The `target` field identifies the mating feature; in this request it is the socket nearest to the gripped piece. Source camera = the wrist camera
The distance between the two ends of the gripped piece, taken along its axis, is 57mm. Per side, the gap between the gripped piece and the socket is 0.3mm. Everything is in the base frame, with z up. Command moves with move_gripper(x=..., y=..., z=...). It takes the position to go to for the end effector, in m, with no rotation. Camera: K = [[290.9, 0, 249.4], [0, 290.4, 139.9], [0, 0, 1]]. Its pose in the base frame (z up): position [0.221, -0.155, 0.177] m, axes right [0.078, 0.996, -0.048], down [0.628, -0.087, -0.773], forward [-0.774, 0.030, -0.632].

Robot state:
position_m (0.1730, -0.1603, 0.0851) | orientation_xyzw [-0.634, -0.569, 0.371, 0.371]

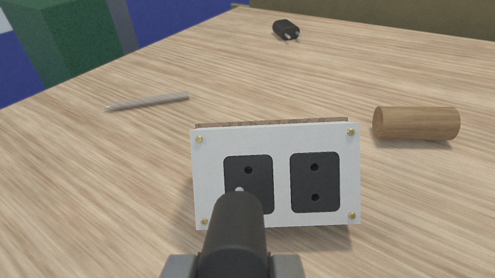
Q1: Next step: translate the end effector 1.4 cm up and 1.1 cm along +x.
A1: move_gripper(x=0.1840, y=-0.1603, z=0.0991)
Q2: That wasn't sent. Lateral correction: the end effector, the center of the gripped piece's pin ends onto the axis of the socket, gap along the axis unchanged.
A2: move_gripper(x=0.1722, y=-0.1563, z=0.0866)
